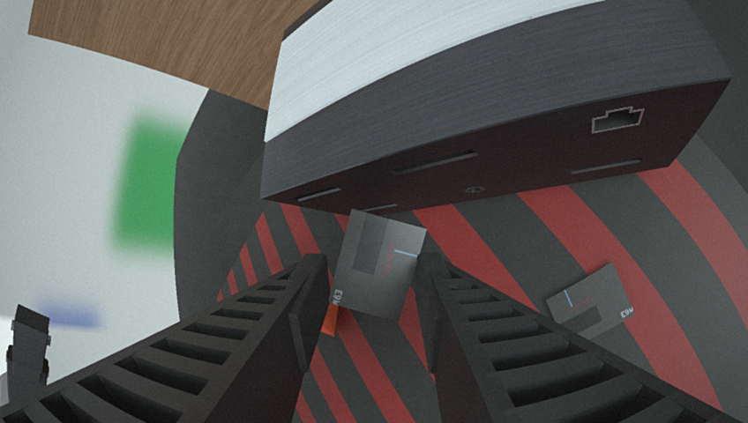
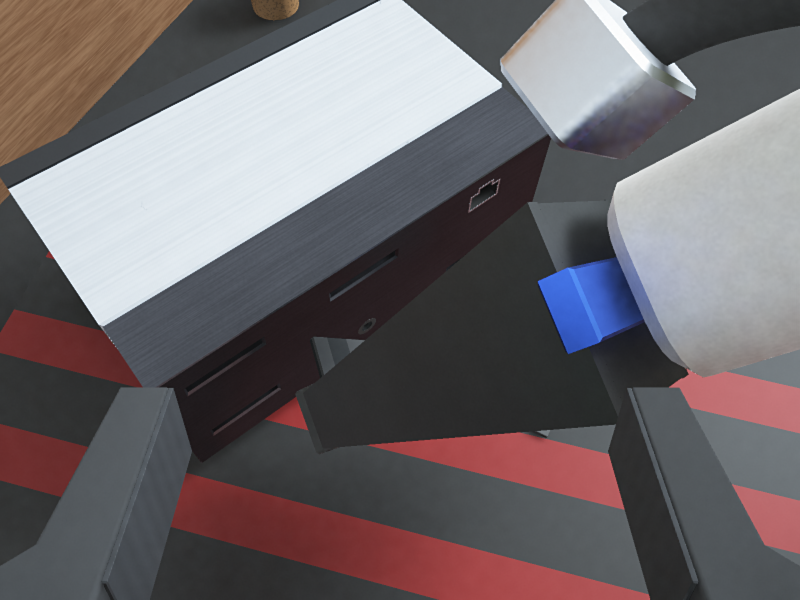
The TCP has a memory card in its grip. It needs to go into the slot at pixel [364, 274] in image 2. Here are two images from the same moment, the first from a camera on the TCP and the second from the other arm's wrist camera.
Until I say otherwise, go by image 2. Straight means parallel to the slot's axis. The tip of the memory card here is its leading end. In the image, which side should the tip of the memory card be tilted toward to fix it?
Left
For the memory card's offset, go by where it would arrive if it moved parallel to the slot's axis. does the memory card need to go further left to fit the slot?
no
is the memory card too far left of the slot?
yes
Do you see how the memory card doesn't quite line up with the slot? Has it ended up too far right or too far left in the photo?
It's ended up too far left.
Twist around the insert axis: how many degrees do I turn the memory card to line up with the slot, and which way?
37°, counterclockwise
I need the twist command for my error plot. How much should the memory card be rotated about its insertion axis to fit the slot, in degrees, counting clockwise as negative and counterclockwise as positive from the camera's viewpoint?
37°
